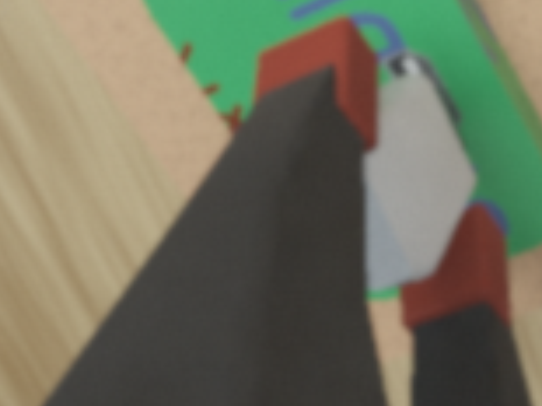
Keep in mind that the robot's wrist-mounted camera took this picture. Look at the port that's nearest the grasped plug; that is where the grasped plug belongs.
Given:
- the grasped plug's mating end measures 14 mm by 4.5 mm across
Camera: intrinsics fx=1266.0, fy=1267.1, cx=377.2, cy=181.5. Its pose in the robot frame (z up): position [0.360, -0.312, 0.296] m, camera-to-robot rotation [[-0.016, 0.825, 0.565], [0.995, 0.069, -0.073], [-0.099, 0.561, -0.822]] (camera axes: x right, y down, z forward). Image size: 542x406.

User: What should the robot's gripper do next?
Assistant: Tilt the grasped plug's back end 9° to the right and 14° further from the camera, pivoting on its leading end. Shift the grasped plug 2.1 mm to the left and 2.6 mm nearer to the camera. Then guide it straight in.
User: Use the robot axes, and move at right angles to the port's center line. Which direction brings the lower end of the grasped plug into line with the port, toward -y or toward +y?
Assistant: -y
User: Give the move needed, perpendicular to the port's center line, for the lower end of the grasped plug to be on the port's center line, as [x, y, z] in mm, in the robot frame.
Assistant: [-2.7, -1.9, 0.0]
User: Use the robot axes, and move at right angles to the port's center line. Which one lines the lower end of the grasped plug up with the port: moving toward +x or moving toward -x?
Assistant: -x
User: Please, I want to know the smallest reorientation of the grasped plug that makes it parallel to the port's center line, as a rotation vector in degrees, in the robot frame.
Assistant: [-8, 15, 0]
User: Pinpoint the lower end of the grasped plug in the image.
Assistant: (438, 120)
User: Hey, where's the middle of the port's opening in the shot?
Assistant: (426, 95)
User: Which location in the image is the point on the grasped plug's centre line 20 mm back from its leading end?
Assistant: (409, 163)
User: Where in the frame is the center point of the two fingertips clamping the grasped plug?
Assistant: (390, 151)
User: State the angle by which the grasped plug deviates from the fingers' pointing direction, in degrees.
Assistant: 28
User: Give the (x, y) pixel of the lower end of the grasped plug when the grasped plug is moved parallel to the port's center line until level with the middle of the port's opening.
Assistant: (439, 112)
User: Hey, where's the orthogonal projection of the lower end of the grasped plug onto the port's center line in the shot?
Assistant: (425, 102)
